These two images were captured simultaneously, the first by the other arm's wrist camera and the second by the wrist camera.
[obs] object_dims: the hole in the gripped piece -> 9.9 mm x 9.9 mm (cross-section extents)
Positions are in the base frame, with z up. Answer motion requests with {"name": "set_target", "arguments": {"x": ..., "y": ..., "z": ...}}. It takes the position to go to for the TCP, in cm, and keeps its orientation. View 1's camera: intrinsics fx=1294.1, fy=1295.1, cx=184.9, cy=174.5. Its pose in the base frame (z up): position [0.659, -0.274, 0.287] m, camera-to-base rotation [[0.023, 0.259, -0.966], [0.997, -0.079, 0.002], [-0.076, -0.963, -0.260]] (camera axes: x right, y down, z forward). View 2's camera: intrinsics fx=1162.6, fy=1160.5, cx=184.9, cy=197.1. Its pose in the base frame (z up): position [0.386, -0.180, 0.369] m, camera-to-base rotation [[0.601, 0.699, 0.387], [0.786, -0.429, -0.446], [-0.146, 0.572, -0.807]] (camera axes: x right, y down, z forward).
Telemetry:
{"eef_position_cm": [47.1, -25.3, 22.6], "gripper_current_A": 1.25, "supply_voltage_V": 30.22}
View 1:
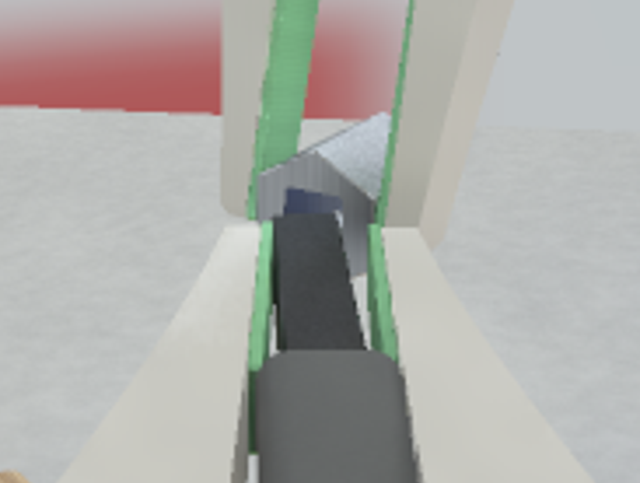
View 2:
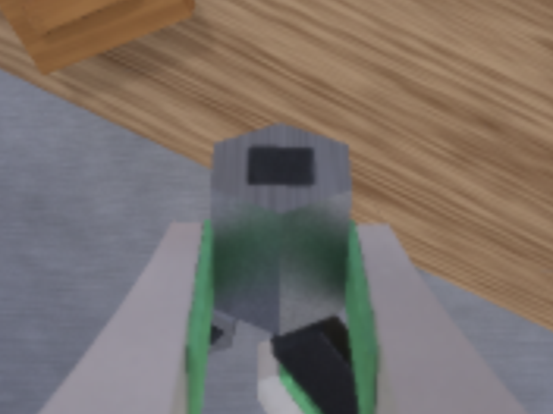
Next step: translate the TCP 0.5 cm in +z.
{"name": "set_target", "arguments": {"x": 47.1, "y": -25.3, "z": 23.1}}

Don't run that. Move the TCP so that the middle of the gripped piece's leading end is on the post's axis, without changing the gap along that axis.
{"name": "set_target", "arguments": {"x": 47.1, "y": -25.5, "z": 22.6}}
